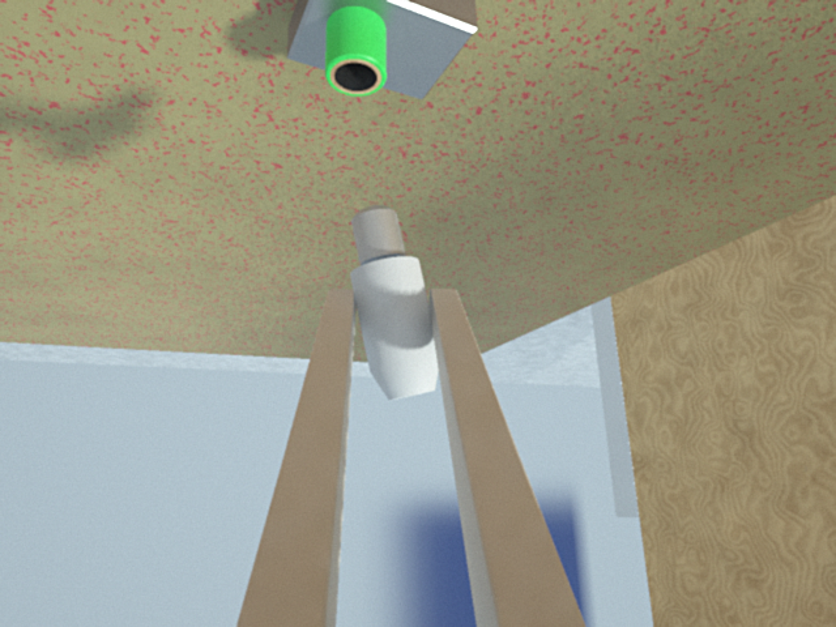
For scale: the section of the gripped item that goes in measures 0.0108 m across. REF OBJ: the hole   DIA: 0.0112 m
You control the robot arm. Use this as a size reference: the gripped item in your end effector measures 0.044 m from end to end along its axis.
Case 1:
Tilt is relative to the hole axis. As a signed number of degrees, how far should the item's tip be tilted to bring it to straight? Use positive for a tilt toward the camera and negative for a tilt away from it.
-6°
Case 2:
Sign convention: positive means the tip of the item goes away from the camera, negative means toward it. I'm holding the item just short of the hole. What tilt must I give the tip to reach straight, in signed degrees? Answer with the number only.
6
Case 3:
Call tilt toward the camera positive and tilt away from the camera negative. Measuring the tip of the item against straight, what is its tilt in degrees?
+6°
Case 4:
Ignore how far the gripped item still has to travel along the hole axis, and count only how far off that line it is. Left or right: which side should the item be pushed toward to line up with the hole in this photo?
left
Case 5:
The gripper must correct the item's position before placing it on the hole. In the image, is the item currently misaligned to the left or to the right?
To the right
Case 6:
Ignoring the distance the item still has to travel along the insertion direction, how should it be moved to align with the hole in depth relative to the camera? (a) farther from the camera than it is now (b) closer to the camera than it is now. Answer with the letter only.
a
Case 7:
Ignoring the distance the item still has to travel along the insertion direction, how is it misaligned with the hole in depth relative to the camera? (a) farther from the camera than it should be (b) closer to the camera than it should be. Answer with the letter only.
b
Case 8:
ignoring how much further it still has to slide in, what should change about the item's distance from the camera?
make it farther
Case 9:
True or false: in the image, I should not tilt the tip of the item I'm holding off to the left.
True
